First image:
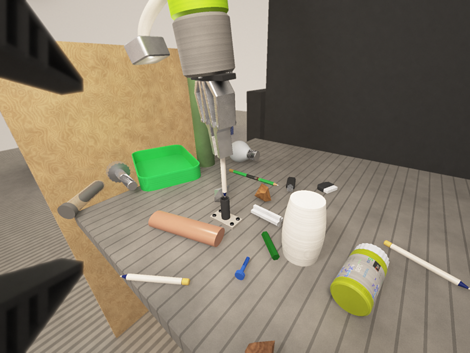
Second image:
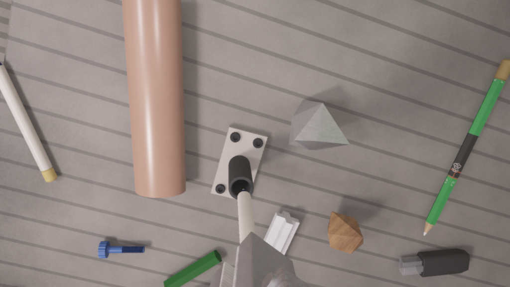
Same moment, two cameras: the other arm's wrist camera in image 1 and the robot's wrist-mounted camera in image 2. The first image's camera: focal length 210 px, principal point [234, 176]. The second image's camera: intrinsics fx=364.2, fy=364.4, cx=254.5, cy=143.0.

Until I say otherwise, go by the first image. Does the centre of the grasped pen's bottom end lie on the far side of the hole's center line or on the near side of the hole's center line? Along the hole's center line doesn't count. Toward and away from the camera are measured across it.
far side
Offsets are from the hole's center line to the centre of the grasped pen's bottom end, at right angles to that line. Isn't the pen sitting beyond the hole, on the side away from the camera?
Yes
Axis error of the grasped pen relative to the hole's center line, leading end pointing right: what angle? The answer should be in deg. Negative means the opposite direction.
0
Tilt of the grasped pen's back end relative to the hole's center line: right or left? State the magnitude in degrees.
0°
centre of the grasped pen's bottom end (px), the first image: [224, 197]
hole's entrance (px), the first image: [224, 198]
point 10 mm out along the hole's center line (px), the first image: [224, 192]
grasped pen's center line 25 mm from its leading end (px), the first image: [224, 183]
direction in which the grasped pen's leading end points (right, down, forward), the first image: [0.03, 0.89, 0.45]
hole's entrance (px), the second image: [241, 188]
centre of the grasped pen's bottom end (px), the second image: [243, 189]
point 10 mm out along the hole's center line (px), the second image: [241, 196]
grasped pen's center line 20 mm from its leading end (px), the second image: [244, 205]
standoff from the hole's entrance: 1.4 mm
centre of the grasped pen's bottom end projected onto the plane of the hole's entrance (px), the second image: [243, 188]
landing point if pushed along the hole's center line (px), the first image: [225, 197]
